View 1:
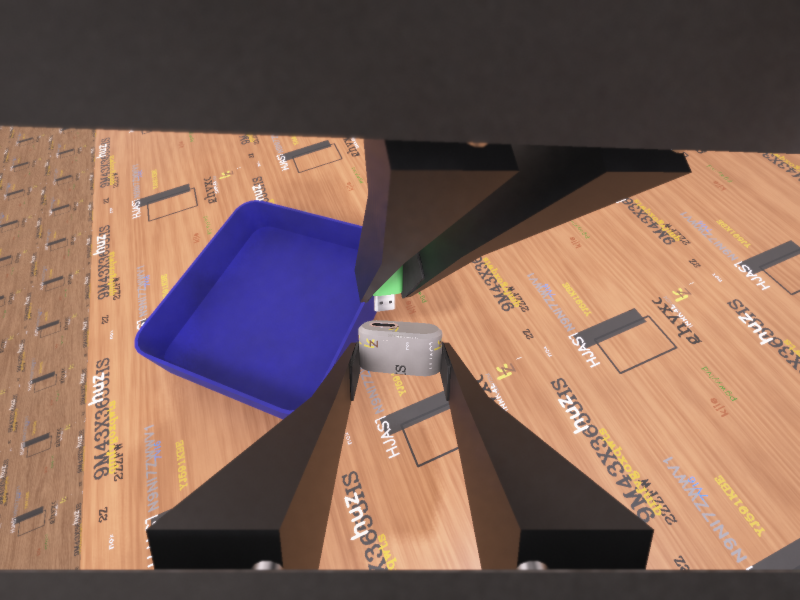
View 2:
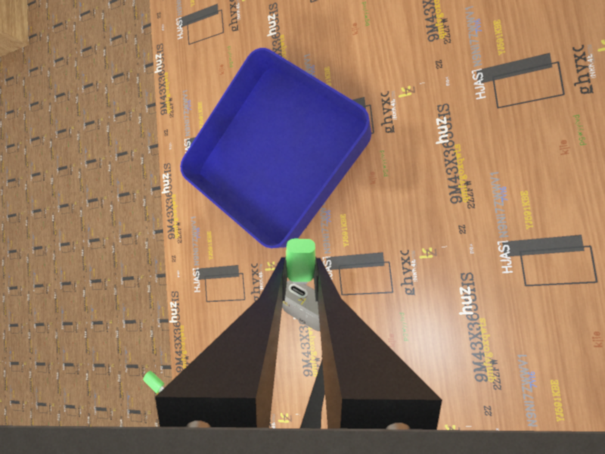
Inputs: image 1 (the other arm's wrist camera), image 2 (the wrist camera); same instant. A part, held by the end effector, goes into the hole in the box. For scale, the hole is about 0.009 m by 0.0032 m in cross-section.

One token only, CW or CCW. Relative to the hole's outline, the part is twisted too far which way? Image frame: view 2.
CCW

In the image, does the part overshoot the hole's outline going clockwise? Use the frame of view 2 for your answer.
No.

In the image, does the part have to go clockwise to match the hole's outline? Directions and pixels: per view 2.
Yes.

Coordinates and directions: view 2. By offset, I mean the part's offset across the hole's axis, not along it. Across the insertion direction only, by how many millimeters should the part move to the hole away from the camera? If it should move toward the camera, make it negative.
-2.1 mm

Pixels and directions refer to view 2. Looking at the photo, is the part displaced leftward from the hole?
No
